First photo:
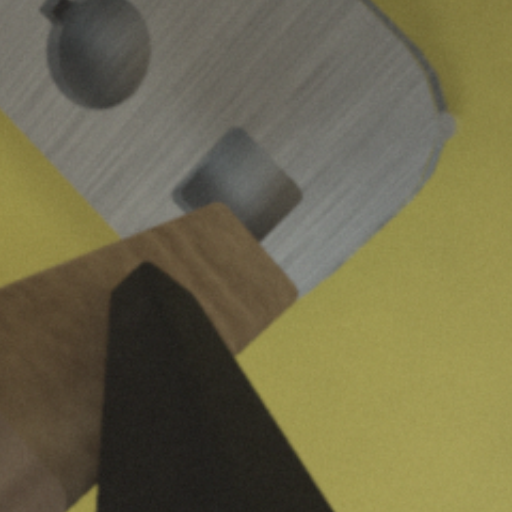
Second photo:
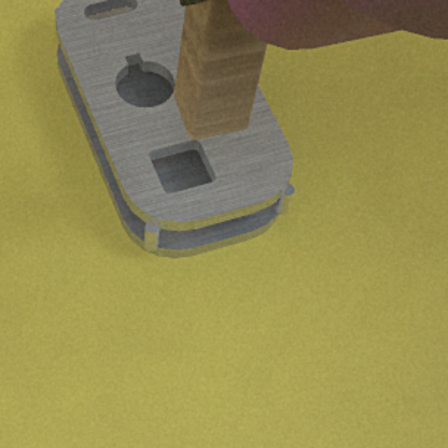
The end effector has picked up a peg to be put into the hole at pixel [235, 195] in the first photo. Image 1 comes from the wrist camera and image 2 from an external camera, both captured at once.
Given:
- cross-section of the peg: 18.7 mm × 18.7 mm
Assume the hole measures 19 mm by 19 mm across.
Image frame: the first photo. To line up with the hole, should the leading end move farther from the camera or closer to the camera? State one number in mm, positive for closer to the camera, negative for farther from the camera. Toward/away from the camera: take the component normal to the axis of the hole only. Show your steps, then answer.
The first photo: leading end at [214, 287], hole at [235, 195]
The second photo: leading end at [210, 110], hole at [182, 166]
Let g be the gap along the axis, d the offset away from the first photo's camera, and s the offset downward in the first photo
s ≈ 12.5 mm
In the first photo it looks 6.6 mm out along the axis: 0.29 g + 0.95 d - 0.1 s = 6.6
In the second photo it looks 17.6 mm out along the axis: 0.6 g - 0.06 d - 0.8 s = 17.6
Solving: g = 45.4 mm, d = -5.6 mm
=> -5.6

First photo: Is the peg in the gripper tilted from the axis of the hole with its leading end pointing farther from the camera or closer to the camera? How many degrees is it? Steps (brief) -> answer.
If it were straight, the peg would be seen about 19° from end-on
It's seen about 19° from end-on
Its rear end leans 19 - 19 = 0°
=> 0 degrees

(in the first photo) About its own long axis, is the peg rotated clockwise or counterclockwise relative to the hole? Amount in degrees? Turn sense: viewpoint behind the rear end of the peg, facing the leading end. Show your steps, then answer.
Across its leading end, its midline runs from [173, 239] to [256, 335]
Matched to the hole, that would run from [171, 241] to [258, 333]
So it's rolled about 3° clockwise
=> Clockwise, 3 degrees

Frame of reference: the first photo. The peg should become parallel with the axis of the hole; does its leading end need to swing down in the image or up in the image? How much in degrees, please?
Down, 1 degree

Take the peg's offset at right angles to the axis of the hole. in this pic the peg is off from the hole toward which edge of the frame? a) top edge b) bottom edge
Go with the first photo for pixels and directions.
b

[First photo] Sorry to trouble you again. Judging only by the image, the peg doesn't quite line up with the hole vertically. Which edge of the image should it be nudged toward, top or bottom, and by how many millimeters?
Top, 12.5 mm
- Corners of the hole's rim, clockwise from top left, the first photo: [235, 121], [307, 195], [235, 267], [167, 195]
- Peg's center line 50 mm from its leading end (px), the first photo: [85, 371]
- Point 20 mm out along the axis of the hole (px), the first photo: [203, 205]
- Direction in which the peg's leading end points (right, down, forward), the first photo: [0.38, -0.26, 0.89]
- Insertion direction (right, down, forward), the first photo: [0.40, -0.25, 0.88]
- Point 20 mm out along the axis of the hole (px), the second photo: [187, 129]
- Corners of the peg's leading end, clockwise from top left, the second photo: [172, 92], [230, 80], [250, 128], [190, 141]
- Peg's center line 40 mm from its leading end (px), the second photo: [227, 17]
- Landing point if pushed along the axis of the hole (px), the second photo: [197, 197]
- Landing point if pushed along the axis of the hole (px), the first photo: [287, 247]

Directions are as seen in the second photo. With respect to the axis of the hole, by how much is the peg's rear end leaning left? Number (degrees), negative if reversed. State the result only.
-1
